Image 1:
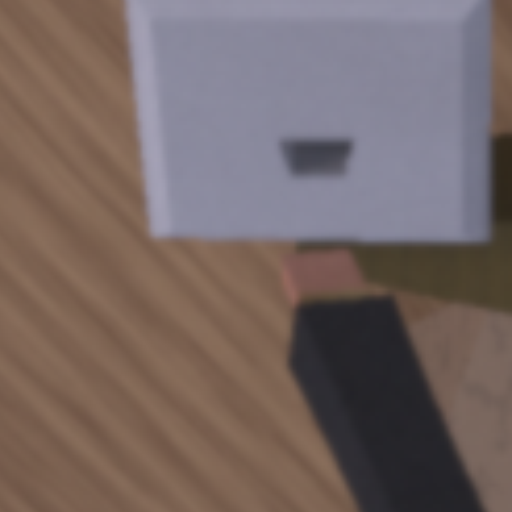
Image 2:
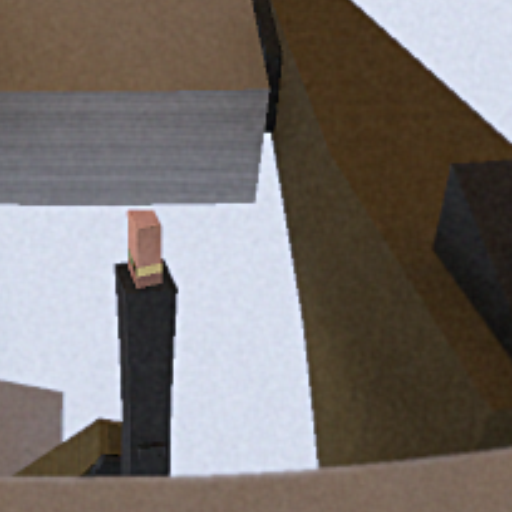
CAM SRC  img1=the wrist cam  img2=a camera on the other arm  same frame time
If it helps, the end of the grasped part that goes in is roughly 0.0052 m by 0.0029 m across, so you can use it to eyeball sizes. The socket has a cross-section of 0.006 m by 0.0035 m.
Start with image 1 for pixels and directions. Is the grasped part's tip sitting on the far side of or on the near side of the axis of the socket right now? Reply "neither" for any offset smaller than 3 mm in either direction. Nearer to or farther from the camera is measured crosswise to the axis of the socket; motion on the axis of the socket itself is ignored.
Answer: neither

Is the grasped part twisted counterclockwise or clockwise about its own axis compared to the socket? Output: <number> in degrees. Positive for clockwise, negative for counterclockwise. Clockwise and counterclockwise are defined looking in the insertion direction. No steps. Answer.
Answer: 9

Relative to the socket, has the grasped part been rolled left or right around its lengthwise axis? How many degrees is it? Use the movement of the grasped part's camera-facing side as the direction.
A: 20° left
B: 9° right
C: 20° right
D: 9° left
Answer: B

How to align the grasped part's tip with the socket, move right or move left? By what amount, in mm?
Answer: left, 1 mm

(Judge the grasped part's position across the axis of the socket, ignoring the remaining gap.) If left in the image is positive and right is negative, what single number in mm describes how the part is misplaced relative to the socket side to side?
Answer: -1 mm

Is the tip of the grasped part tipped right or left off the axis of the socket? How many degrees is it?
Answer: left, 20°
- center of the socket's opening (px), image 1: (317, 158)
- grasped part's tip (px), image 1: (312, 267)
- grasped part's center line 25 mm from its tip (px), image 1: (417, 501)
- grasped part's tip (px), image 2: (145, 218)
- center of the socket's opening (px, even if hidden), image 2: (143, 124)
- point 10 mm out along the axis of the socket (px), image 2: (140, 193)
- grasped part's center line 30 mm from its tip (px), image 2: (145, 435)
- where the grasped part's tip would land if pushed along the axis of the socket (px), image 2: (149, 128)
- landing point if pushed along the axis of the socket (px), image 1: (325, 164)
